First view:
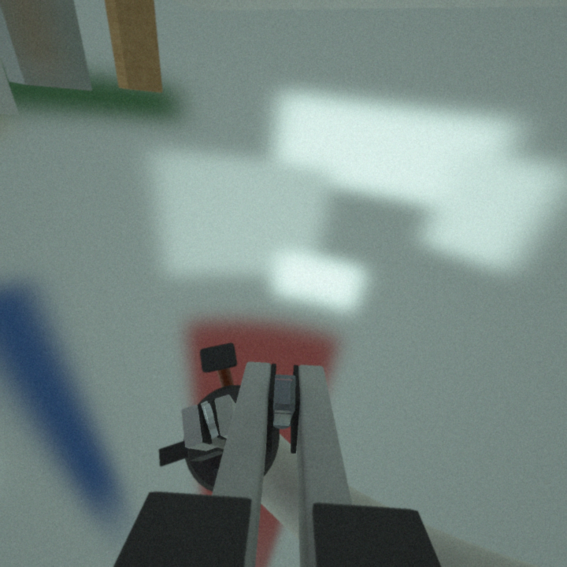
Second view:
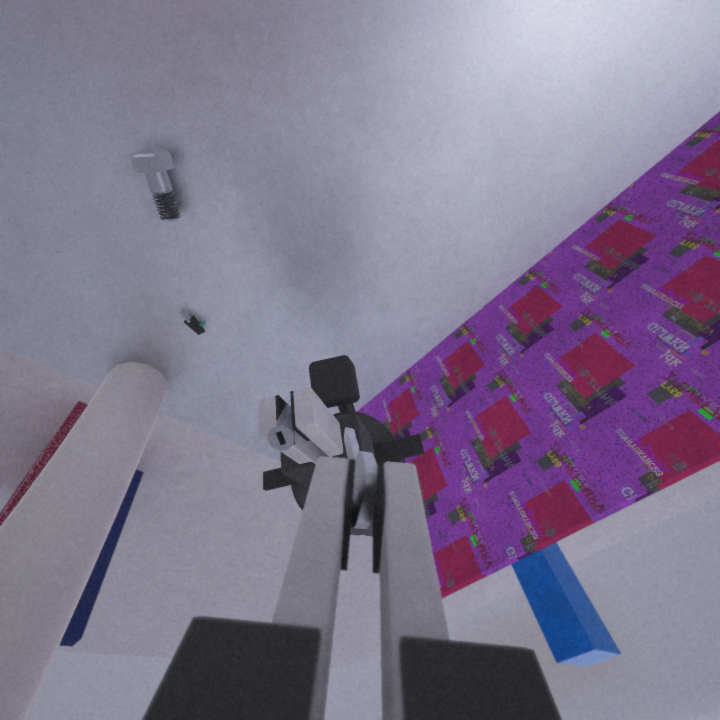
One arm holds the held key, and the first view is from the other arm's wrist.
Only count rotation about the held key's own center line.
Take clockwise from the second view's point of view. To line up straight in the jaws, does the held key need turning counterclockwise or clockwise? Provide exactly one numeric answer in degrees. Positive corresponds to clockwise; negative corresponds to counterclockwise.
-9
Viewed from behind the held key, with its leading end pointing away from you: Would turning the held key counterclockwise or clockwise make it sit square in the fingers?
Counterclockwise
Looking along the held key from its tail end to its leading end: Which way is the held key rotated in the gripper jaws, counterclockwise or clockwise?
Clockwise
